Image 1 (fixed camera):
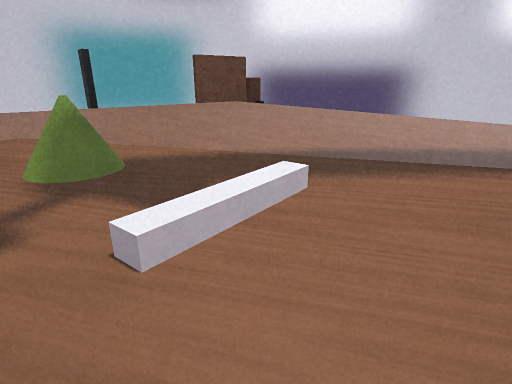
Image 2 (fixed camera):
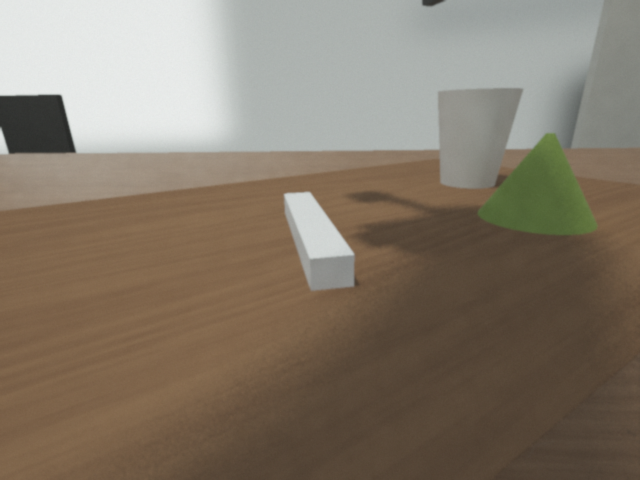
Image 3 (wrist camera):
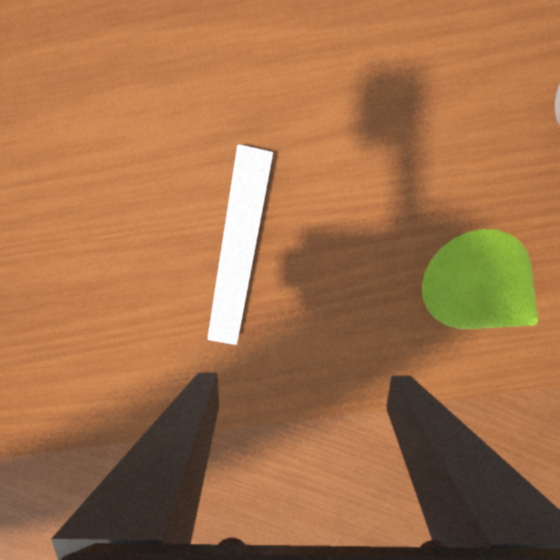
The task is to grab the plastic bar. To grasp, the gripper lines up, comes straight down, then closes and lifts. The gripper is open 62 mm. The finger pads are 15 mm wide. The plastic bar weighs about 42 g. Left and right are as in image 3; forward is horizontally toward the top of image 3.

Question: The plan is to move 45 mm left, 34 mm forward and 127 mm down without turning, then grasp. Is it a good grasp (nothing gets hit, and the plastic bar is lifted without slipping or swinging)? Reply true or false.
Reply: true
